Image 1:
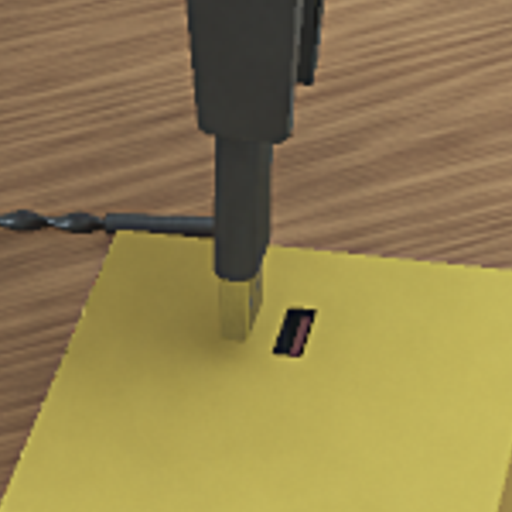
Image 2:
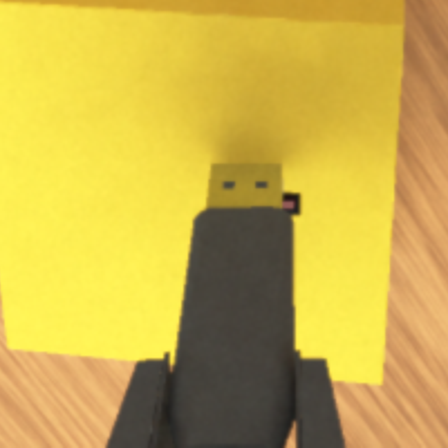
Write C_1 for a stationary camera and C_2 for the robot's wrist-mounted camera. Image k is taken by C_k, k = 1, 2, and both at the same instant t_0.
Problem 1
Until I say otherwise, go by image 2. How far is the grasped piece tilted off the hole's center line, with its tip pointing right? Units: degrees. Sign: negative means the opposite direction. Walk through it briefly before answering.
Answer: Tip at (246, 173)
30 mm back along its center line: (237, 316)
If it were straight, that would be at (213, 308)
The difference has a component of 25.2 px right
At about 7.33 px/mm, that's 25.2 / 7.33 = 3.4 mm
Its rear end leans asin(3.4 / 30) = 7° that way, so its tip points left
Final answer: -7
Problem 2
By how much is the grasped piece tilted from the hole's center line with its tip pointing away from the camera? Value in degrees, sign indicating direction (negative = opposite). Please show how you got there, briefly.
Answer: Tip at (246, 173)
30 mm back along its center line: (237, 316)
If it were straight, that would be at (213, 308)
The difference has a component of 3.4 px away from the camera
At about 5.68 px/mm, that's 3.4 / 5.68 = 0.6 mm
Its rear end leans asin(0.6 / 30) = 1° that way, so its tip points towards the camera
Final answer: -1
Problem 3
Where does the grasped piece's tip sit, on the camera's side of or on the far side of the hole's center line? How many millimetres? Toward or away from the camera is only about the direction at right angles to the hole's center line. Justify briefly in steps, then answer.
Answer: Image 2: tip at (246, 173), hole at (265, 201)
Image 1: tip at (241, 321), hole at (294, 332)
Let g be the gap along the axis, d the offset away from image 2's camera, and s the offset to the right in image 2
s ≈ -4.2 mm
In image 2 it looks -3.8 mm out along the axis: 0.62 g + 0.78 d + 0.02 s = -3.8
In image 1 it looks 2.2 mm out along the axis: 0.78 g - 0.26 d + 0.57 s = 2.2
Solving: g = 3.4 mm, d = -7.5 mm
Final answer: 7.5 mm to the camera's side
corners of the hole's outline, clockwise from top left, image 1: (288, 306), (317, 309), (301, 357), (271, 354)
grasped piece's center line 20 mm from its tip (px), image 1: (242, 214)
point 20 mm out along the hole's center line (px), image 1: (289, 232)
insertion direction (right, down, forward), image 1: [0.03, 0.76, 0.65]
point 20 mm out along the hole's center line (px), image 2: (248, 285)
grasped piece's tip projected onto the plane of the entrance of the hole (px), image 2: (249, 161)
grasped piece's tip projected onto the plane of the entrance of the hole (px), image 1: (242, 337)
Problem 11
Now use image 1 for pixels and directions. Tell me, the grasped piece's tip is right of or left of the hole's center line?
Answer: left
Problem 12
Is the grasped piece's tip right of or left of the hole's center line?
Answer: left
